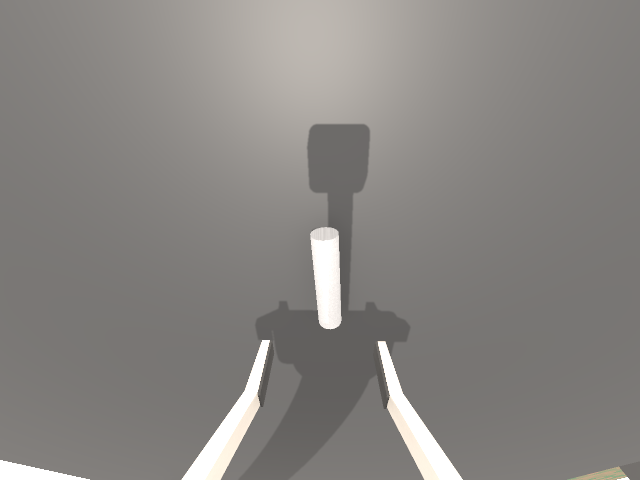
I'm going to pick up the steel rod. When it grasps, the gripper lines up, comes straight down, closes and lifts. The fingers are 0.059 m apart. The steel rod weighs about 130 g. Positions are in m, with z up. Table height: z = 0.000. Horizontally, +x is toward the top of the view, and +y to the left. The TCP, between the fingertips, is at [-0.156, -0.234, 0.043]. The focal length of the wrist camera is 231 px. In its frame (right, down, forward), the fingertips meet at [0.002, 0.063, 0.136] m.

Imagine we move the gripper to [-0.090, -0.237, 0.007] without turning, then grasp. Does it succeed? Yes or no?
No

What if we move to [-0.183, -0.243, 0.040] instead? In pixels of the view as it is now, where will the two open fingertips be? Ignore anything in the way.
[293, 368] and [382, 369]

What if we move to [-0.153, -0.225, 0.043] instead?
[257, 343] and [358, 344]

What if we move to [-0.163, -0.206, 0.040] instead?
[230, 348] and [326, 349]

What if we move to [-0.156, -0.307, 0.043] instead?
[399, 348] and [501, 349]

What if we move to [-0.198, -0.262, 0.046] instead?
[320, 391] and [409, 393]

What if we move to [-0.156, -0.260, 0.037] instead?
[318, 337] and [415, 339]

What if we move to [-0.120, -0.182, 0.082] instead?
[105, 377] and [264, 380]

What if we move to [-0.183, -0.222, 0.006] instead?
[270, 326] and [345, 326]
